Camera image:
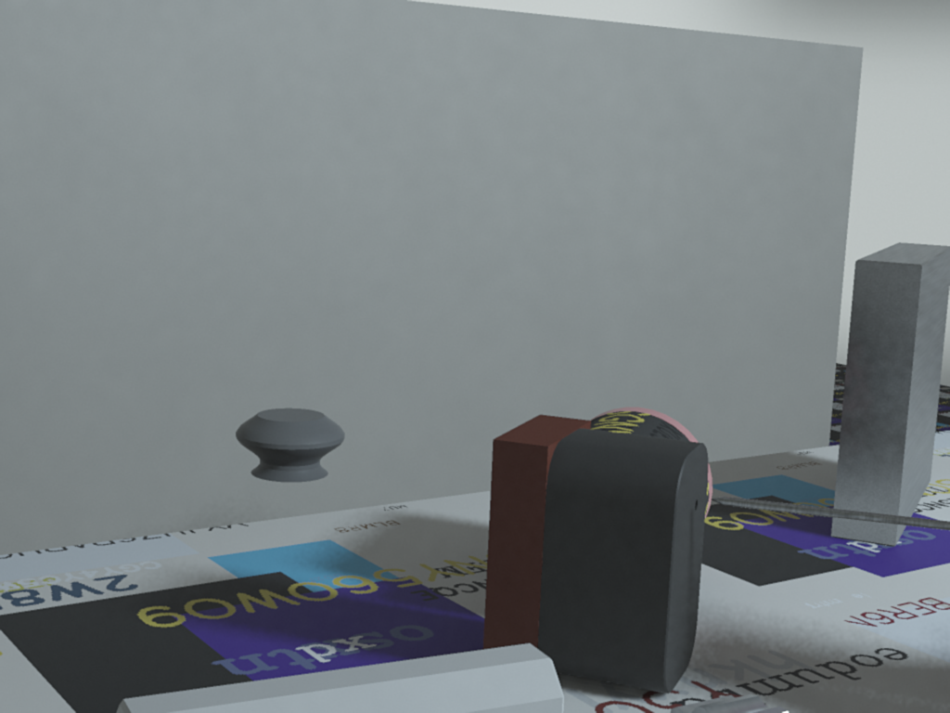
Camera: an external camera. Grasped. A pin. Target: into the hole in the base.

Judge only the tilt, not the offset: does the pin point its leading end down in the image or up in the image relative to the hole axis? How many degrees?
down, 1.5°
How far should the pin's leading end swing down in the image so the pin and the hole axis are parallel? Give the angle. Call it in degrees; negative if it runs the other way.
-1.5
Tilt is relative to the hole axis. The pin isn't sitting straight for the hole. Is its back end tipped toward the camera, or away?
Away
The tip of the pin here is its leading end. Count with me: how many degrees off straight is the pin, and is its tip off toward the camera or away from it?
9.4 degrees, toward the camera.
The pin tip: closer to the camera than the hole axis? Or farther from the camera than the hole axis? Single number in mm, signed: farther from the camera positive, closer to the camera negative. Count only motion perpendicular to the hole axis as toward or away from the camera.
-5.4
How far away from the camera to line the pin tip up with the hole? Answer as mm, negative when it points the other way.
5.4
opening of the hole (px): (696, 505)
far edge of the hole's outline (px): (697, 505)
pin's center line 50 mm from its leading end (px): (940, 524)
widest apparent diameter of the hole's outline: 11 px
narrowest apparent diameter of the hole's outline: 2 px
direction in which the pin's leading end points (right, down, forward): [-0.98, -0.09, 0.19]
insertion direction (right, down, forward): [-0.93, -0.10, 0.35]
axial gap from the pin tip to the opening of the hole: 4.3 mm
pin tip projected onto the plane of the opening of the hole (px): (692, 496)
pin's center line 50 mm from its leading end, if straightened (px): (941, 530)
